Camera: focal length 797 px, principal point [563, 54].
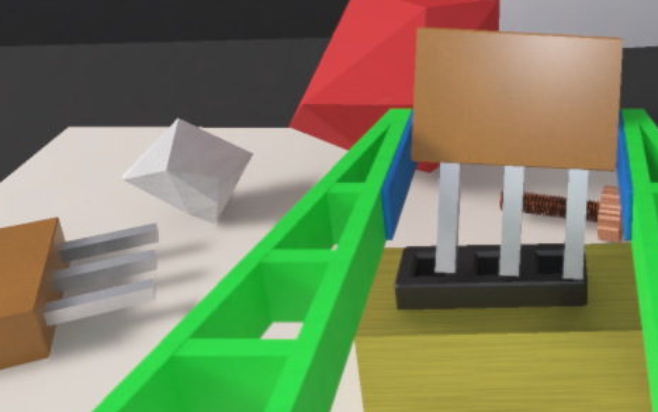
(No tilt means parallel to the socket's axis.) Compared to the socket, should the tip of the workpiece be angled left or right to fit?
Right.
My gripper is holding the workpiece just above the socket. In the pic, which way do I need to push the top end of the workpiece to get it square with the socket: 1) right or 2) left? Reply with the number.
2
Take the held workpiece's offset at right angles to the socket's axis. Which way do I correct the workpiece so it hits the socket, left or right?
left
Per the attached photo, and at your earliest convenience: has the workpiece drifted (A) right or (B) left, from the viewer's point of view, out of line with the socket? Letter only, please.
A
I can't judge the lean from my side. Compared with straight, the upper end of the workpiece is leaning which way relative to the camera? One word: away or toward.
away
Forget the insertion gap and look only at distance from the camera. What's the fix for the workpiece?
Move it away from the camera.
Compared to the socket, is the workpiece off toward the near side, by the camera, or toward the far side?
Toward the near side, 5.2 mm.
